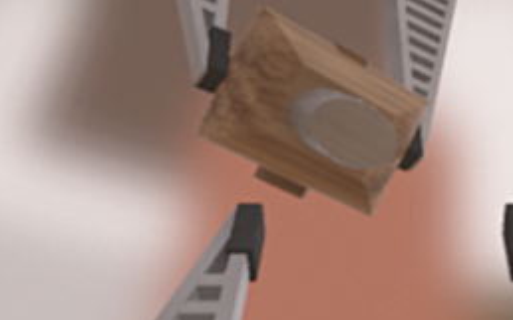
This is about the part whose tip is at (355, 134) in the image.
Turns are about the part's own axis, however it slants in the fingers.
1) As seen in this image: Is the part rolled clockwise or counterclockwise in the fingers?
clockwise
